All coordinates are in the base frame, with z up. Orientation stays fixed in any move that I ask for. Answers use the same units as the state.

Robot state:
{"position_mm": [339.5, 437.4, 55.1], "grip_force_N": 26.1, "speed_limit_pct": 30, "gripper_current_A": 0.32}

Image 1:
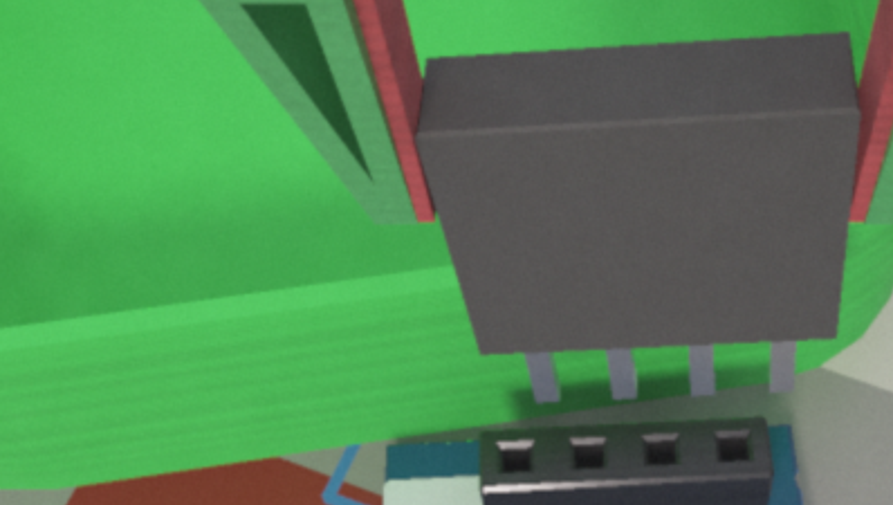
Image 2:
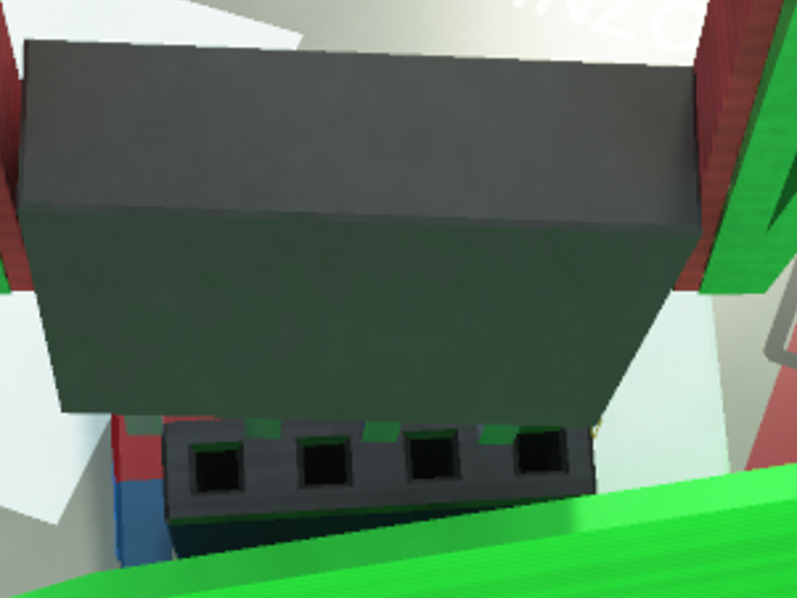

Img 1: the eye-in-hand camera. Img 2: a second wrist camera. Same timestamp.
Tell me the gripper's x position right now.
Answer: 339.5 mm
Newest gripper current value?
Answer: 0.32 A
